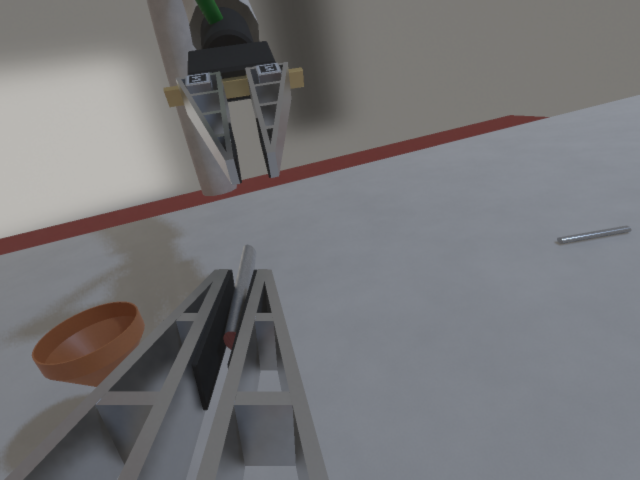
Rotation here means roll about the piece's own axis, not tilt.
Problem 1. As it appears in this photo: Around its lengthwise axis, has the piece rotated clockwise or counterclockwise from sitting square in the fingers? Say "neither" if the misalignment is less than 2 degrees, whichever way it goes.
counterclockwise
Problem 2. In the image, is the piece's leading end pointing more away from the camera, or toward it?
away
